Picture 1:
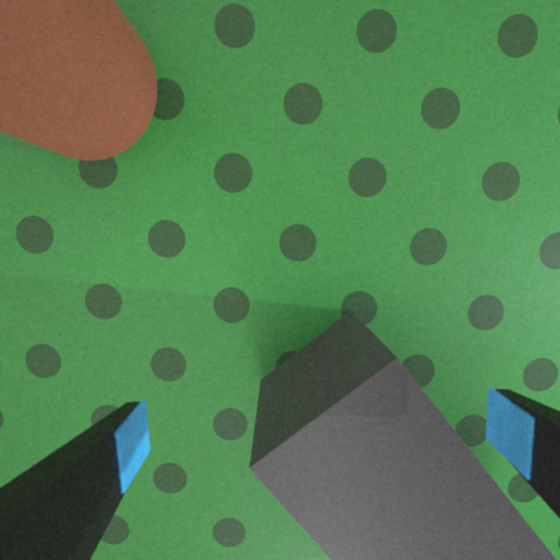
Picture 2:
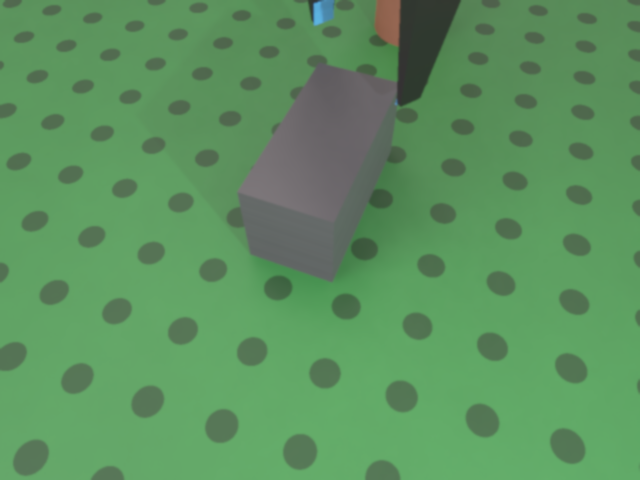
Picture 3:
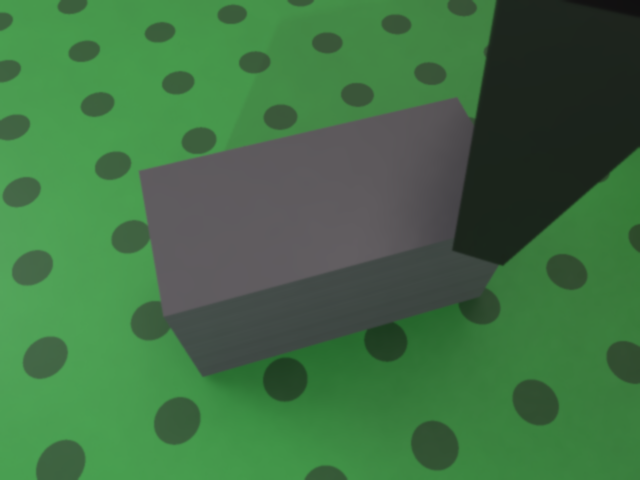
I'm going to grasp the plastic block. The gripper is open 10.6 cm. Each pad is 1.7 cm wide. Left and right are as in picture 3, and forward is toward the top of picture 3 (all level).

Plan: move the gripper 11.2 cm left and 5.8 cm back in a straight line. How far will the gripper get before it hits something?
All the way
